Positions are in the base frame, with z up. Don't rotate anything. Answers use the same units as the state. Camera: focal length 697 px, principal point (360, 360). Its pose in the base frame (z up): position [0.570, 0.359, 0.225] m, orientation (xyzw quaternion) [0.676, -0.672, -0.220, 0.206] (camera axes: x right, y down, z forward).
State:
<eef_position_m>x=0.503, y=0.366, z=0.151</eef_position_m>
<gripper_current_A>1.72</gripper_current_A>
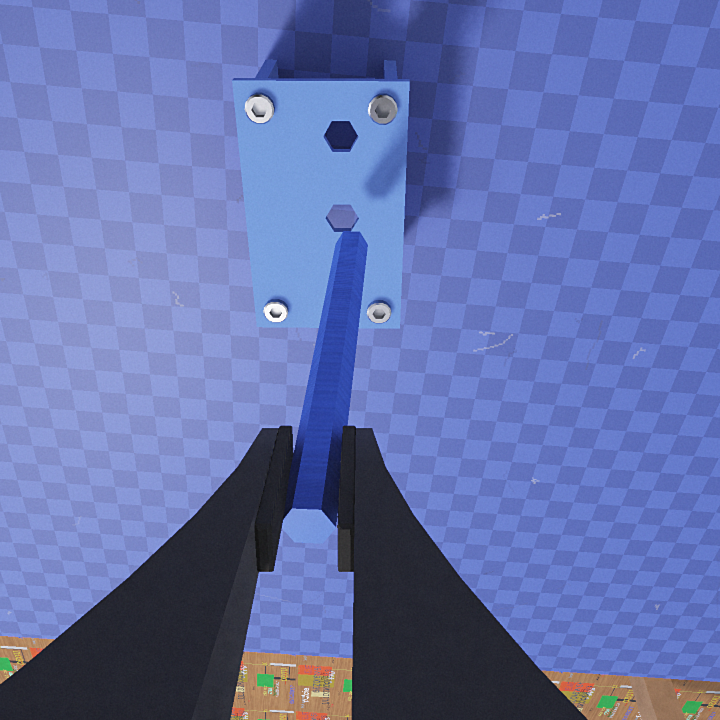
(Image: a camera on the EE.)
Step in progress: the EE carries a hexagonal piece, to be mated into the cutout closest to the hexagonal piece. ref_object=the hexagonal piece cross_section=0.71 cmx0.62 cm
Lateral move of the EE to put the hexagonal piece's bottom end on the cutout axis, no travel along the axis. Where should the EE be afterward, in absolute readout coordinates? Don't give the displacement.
x=0.503, y=0.369, z=0.151
